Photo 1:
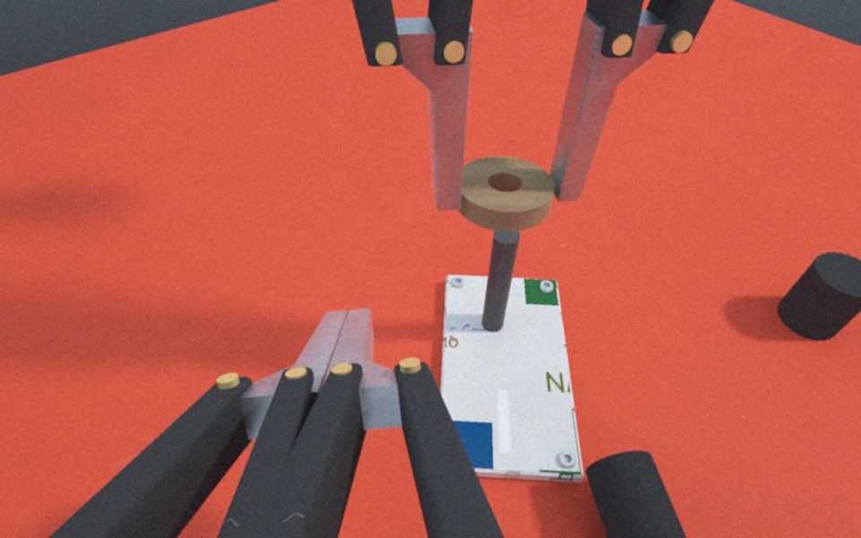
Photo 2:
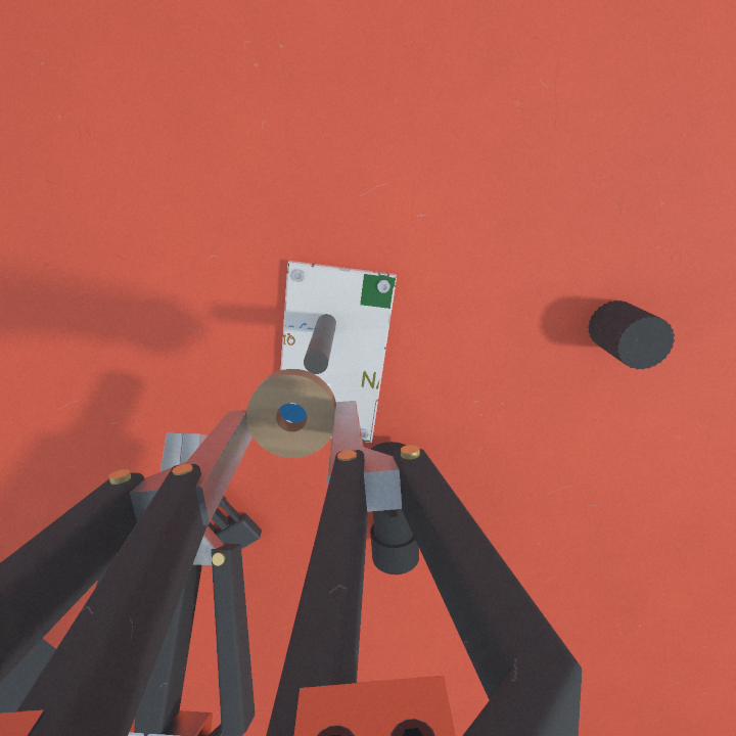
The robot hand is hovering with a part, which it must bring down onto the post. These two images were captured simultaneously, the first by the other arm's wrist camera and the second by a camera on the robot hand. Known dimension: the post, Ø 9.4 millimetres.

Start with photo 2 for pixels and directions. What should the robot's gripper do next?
Swing the part's tail end 5.2° to the far side, pivoting on its leading end. Move the part 0.0027 m right and 0.0098 m to the near side. Then guide it straight on.

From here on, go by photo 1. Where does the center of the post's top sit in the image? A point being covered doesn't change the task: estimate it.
(506, 234)

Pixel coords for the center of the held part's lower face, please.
(502, 202)

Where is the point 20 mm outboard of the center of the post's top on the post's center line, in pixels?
(513, 190)

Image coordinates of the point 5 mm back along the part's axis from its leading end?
(504, 188)

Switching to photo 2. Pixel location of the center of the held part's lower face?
(294, 409)

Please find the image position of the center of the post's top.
(315, 362)

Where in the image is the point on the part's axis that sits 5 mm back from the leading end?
(292, 414)

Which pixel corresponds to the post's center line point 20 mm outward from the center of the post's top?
(310, 383)

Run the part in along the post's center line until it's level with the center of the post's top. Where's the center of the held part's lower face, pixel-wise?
(302, 383)

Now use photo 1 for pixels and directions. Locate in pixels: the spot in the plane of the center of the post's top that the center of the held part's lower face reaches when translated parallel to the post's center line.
(494, 252)
